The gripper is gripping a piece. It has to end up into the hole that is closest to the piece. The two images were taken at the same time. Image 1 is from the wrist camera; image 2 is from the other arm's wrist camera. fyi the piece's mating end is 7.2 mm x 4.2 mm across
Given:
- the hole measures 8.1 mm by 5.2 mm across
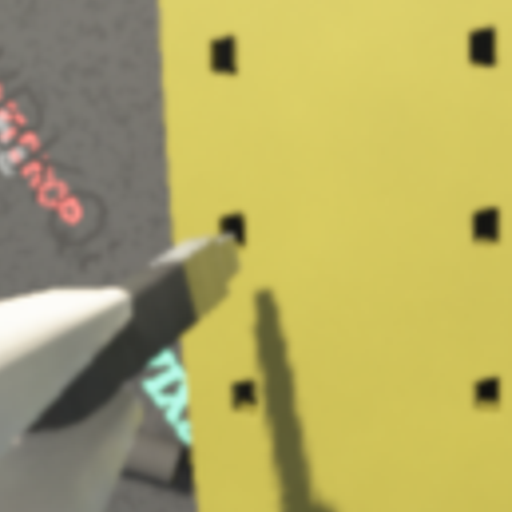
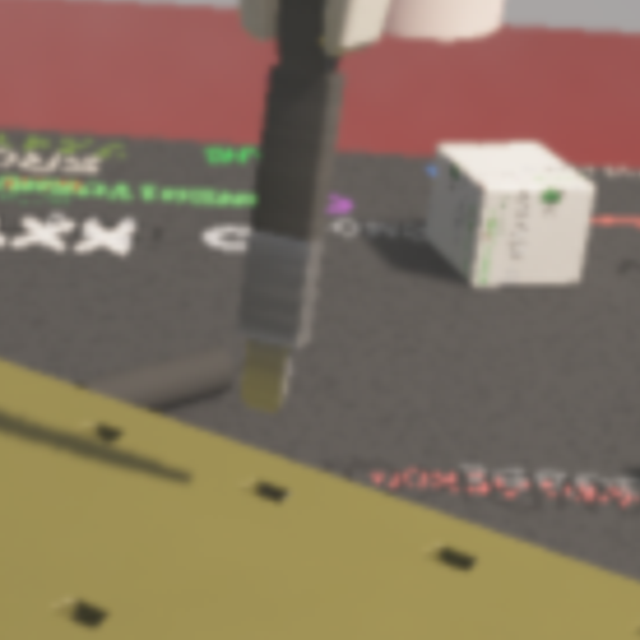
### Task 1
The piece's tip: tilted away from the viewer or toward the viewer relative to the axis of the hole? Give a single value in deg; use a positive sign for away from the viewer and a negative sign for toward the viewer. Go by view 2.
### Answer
-6
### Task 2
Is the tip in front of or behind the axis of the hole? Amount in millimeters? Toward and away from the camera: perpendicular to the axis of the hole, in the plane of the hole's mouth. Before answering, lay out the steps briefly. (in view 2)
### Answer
View 2: tip at [263, 407], hole at [266, 490]
View 1: tip at [228, 252], hole at [232, 233]
Let g be the gap along the axis, d the offset away from view 2's camera, and s the offset to the right in view 2
s ≈ -1.4 mm
In view 2 it looks 13.0 mm out along the axis: 0.89 g + 0.46 d = 13.0
In view 1 it looks 2.9 mm out along the axis: 0.29 g + 0.93 d - 0.22 s = 2.9
Solving: g = 15.7 mm, d = -2.1 mm
=> in front, 2.1 mm
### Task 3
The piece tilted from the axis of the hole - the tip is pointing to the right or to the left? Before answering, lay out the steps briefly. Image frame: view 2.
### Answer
Tip at [263, 407]
50 mm back along its center line: [305, 87]
If it were straight, that would be at [287, 93]
The difference has a component of 16.9 px to the right
At about 6.88 px/mm, that's 16.9 / 6.88 = 2.5 mm
Its tail end leans asin(2.5 / 50) = 3° that way, so its tip points to the left
=> left
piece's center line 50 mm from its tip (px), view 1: [115, 338]
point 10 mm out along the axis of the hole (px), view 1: [221, 244]
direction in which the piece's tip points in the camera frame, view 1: [0.16, -0.22, 0.96]
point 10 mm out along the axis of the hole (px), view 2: [270, 435]
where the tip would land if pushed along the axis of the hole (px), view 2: [256, 495]
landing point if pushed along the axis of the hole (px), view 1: [245, 233]
